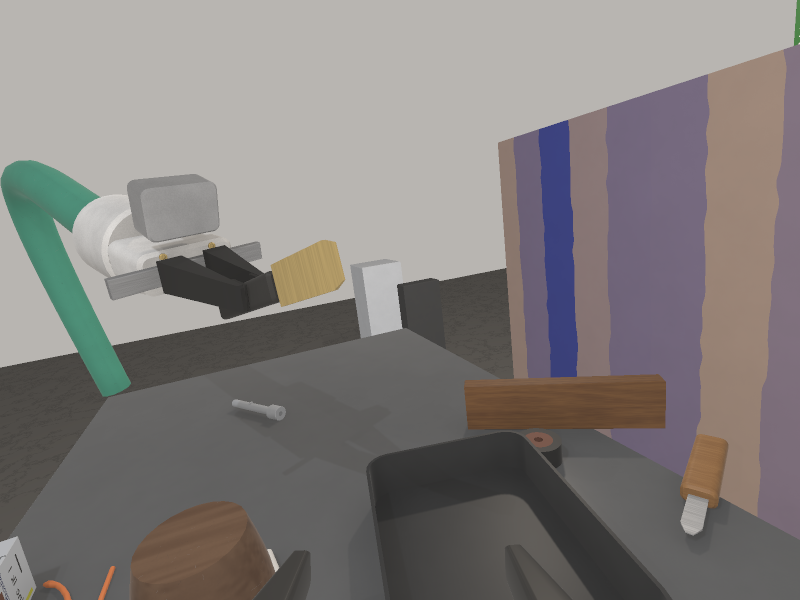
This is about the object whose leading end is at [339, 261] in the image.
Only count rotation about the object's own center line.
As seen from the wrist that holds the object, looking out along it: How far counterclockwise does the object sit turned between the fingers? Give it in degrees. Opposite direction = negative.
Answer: +8

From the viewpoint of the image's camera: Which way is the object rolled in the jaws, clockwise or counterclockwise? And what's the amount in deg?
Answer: clockwise, 8°

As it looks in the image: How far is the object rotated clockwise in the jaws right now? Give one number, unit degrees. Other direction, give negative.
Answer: +8

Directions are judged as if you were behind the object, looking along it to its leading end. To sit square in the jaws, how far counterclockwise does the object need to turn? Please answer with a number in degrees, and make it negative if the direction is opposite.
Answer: -8
